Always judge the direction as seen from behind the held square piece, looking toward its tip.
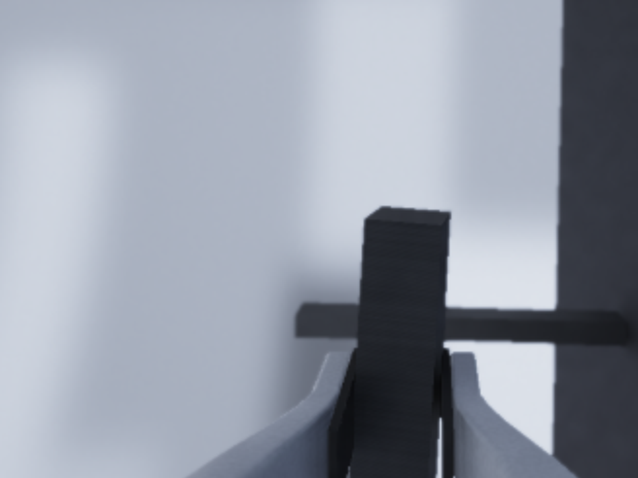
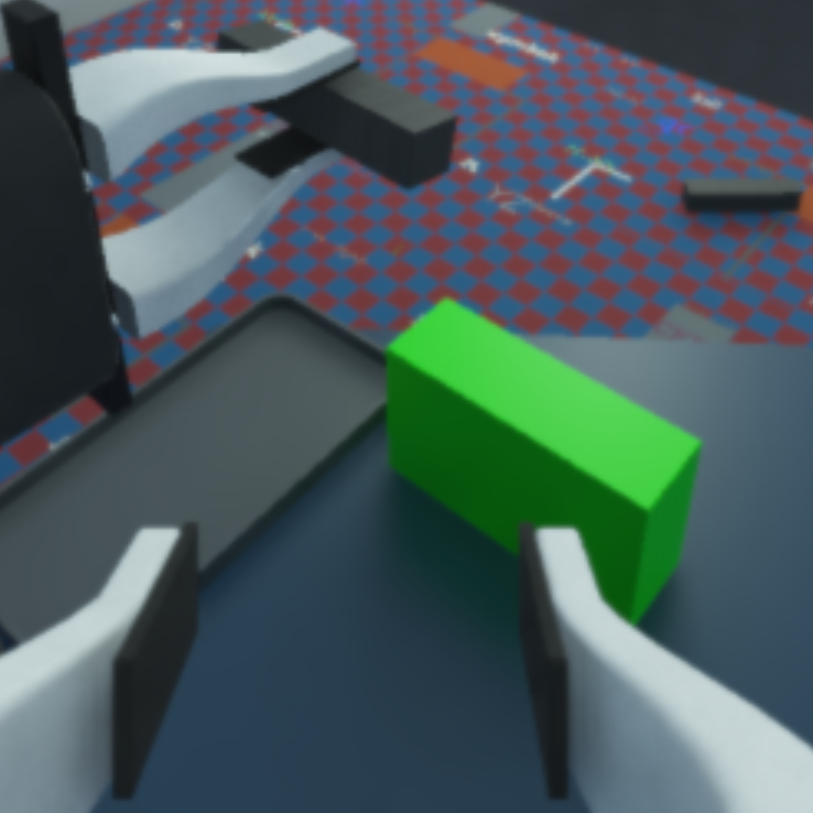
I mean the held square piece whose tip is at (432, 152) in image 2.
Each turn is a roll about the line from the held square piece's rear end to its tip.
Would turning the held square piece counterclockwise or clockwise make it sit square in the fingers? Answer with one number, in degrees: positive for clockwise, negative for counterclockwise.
8
